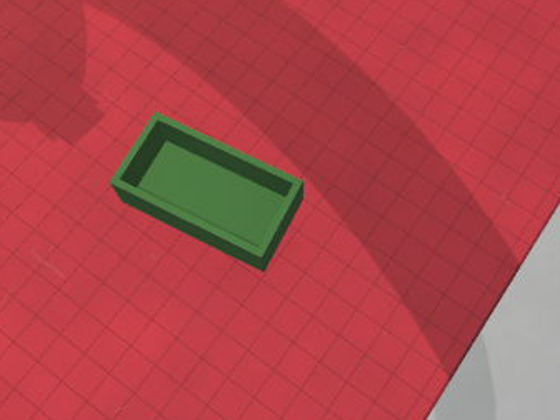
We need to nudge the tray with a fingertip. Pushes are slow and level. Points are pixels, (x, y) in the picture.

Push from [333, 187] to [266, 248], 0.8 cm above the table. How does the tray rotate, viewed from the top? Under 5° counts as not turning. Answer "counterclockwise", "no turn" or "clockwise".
clockwise
